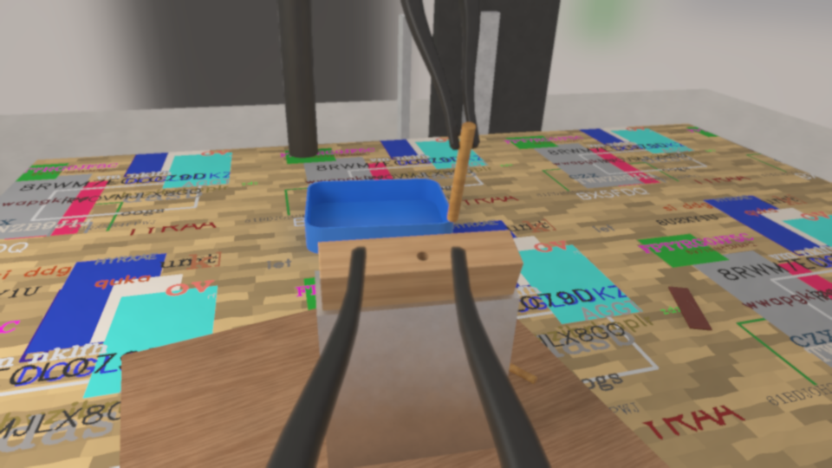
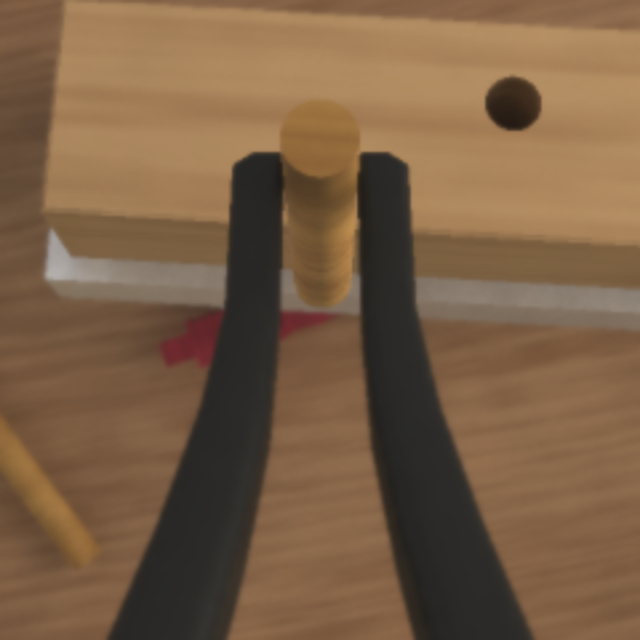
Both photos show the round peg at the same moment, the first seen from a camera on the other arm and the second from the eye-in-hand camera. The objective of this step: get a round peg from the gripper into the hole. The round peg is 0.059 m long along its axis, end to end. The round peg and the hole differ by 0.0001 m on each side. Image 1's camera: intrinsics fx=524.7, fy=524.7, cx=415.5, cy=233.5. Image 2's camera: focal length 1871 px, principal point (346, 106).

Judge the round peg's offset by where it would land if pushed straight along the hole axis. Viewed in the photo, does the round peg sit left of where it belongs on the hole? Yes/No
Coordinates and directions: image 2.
Yes
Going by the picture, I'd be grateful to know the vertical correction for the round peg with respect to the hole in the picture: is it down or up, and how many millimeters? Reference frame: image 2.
Up, 21.1 mm
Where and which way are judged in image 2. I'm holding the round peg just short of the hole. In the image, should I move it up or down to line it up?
up
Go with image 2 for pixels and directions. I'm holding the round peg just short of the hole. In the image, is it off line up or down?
down
